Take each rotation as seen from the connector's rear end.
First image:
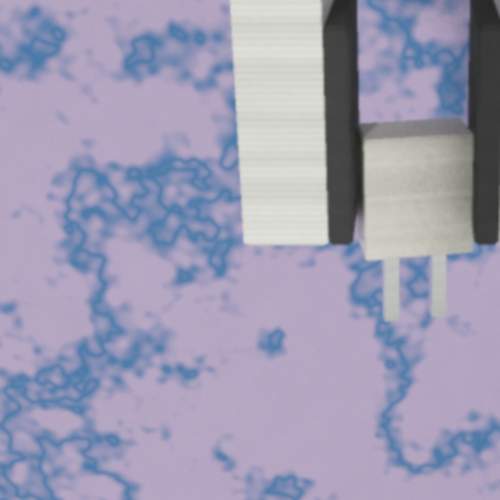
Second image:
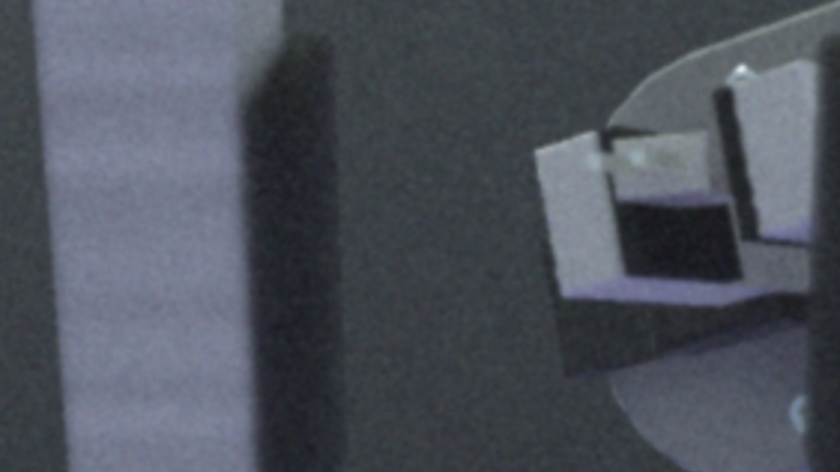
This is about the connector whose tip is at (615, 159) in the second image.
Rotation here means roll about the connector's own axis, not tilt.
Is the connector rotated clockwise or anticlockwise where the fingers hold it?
anticlockwise

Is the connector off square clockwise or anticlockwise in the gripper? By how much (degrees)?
11 degrees anticlockwise
